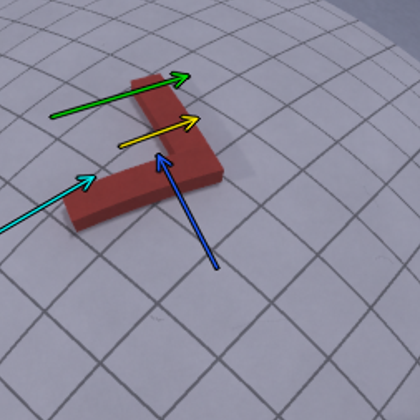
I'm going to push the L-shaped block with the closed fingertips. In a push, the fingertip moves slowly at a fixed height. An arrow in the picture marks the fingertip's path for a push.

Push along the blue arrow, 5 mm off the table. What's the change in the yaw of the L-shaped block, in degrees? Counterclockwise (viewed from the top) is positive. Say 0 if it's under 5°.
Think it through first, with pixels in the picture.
The push goes from (216, 268) to (158, 155).
In the picture, it goes mostly up.
The center of mass is at (154, 150).
The push's line passes through the center of mass.
Pushing up, through the center of mass, slides it with almost no turn.
Answer: 0
